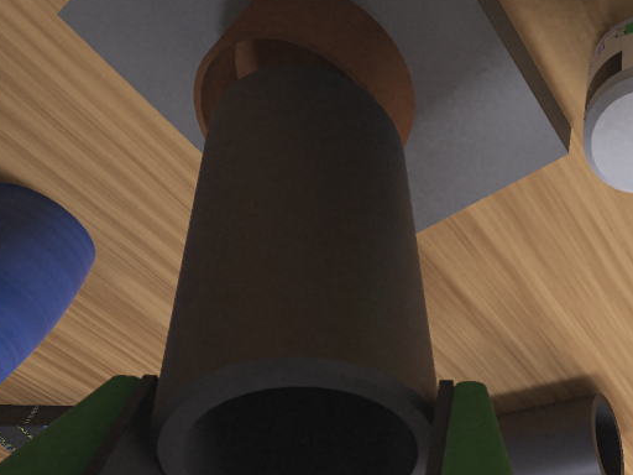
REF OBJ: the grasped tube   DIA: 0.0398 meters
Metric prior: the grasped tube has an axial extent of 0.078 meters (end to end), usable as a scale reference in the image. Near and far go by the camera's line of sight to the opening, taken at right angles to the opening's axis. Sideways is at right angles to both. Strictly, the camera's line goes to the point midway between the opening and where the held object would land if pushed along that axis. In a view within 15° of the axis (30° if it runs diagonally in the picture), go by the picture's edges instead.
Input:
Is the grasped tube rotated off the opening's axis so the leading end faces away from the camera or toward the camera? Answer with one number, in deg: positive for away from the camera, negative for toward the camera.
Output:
10.5
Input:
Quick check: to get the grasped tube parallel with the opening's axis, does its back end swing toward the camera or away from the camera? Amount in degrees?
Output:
away, 10.5°
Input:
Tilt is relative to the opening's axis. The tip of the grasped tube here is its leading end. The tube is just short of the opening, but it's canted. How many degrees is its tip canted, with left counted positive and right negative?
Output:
+12.6°
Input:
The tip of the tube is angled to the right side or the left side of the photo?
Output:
It is angled to the left side.
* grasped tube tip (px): [310, 162]
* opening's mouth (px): [297, 137]
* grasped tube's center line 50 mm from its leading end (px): [308, 324]
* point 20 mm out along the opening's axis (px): [266, 190]
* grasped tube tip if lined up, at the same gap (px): [284, 159]
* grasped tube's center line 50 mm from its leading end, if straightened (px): [223, 328]
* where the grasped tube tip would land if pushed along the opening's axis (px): [322, 141]
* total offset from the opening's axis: 5.6 mm
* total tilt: 16.3°
